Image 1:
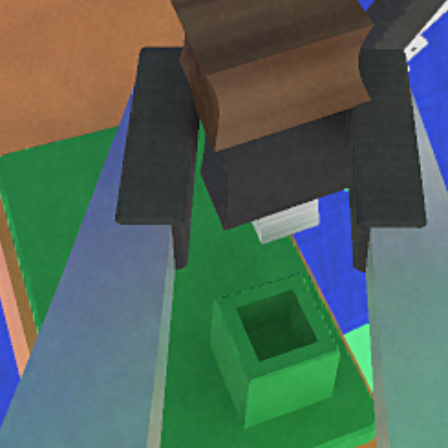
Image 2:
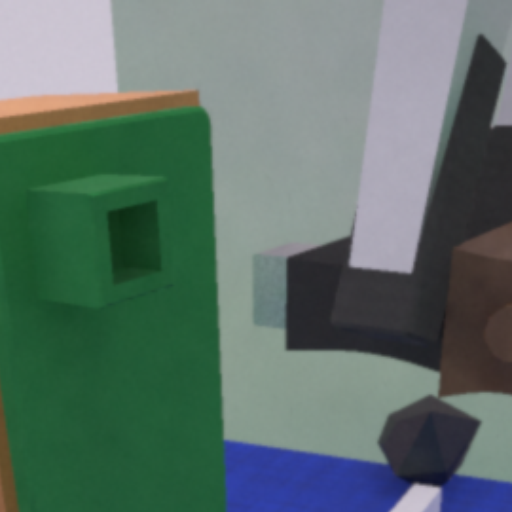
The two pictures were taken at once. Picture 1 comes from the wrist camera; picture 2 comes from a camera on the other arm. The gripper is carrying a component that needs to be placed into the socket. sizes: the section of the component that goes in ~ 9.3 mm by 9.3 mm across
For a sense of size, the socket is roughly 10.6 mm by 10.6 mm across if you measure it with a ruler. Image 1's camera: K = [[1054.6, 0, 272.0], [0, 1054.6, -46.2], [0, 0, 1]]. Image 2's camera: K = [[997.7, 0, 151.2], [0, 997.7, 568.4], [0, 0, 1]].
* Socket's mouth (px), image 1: (276, 324)
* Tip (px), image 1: (279, 212)
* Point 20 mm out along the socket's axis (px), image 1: (286, 252)
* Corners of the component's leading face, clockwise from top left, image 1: (243, 199), (295, 182), (316, 225), (262, 244)
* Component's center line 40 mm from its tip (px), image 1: (268, 26)
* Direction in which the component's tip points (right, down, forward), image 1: [0.04, 0.76, 0.64]
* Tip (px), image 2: (270, 283)
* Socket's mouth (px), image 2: (135, 242)
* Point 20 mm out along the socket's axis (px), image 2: (238, 252)
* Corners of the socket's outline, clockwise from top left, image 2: (106, 211), (157, 199), (161, 271), (113, 285)
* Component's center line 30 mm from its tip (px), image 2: (486, 305)
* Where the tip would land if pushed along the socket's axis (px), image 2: (137, 266)
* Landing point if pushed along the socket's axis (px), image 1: (267, 306)
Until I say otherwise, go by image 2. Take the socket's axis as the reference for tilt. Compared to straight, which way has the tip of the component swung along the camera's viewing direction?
Toward the camera
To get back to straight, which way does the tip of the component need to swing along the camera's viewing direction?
Away from the camera
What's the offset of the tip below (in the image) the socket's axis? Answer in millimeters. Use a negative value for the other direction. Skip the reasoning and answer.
+3.5
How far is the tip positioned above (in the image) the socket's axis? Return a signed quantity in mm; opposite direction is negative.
-3.5
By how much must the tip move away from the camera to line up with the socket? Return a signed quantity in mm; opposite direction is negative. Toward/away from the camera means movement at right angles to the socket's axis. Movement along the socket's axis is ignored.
-1.0
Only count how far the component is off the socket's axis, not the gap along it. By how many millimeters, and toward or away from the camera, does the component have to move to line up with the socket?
1.0 mm toward the camera.
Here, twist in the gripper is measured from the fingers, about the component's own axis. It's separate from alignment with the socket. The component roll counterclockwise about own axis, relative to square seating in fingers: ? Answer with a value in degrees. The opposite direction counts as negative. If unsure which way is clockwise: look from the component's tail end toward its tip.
+21.5
